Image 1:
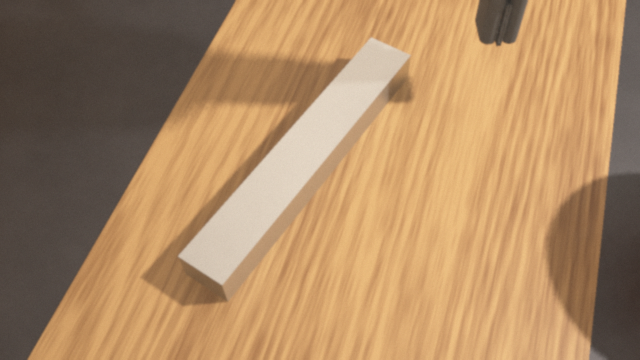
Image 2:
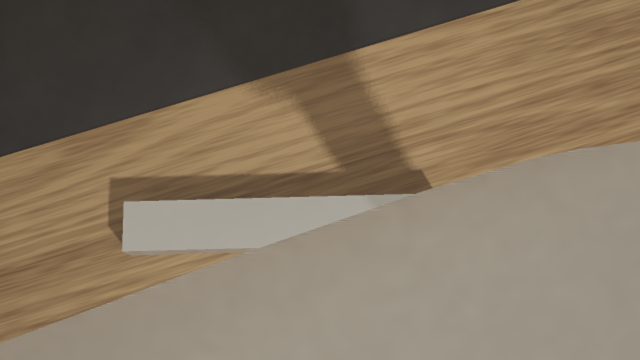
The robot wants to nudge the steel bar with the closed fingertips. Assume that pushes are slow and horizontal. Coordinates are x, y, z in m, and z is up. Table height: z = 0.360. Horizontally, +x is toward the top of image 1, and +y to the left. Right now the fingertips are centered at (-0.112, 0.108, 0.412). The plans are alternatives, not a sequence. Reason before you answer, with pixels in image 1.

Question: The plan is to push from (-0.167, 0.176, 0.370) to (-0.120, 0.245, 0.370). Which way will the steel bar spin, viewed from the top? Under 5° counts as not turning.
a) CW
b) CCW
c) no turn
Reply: Center of mass: (306, 156)
Path: (377, 153) to (262, 94)
Looking along the push, its line passes 0.024 m right of the center of mass.
Pushing on the right turns it counterclockwise.
Answer: b

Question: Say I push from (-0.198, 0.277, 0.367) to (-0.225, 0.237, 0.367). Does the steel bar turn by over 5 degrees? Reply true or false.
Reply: Center of mass: (306, 156)
Path: (199, 204) to (268, 245)
Looking along the push, its line passes 0.059 m right of the center of mass.
Pushing on the right turns it counterclockwise.
Answer: true

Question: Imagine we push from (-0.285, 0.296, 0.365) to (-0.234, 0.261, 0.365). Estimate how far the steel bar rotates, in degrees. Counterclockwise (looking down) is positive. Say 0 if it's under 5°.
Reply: Center of mass: (306, 156)
Path: (143, 357) to (222, 262)
The line of the push goes through the center of mass.
That leaves almost no lever to turn it.
Answer: 0

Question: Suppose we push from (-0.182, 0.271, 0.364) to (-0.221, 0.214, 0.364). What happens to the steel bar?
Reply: Center of mass: (306, 156)
Path: (213, 183) to (312, 241)
Looking along the push, its line passes 0.042 m right of the center of mass.
Pushing on the right turns it counterclockwise.
Answer: It slides, and turns counterclockwise by about 30° (seen from above).

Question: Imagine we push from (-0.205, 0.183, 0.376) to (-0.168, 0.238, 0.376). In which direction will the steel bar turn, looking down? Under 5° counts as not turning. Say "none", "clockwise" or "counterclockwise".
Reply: Center of mass: (306, 156)
Path: (368, 204) to (269, 150)
Looking along the push, its line passes 0.011 m left of the center of mass.
Pushing on the left turns it clockwise.
Answer: clockwise

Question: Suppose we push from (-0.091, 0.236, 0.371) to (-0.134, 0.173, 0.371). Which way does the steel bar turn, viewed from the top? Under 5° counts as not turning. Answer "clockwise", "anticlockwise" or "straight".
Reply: Center of mass: (306, 156)
Path: (278, 59) to (379, 109)
Looking along the push, its line passes 0.053 m left of the center of mass.
Pushing on the left turns it clockwise.
Answer: clockwise

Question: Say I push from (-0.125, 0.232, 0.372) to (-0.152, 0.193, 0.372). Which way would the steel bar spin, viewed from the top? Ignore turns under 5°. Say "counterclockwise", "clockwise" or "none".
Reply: Center of mass: (306, 156)
Path: (282, 99) to (347, 131)
Looking along the push, its line passes 0.027 m left of the center of mass.
Pushing on the left turns it clockwise.
Answer: clockwise

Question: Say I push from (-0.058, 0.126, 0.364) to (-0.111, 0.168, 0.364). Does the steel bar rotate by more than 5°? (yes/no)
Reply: Center of mass: (306, 156)
Path: (442, 28) to (384, 88)
Looking along the push, its line passes 0.003 m left of the center of mass.
That leaves almost no lever to turn it.
Answer: no
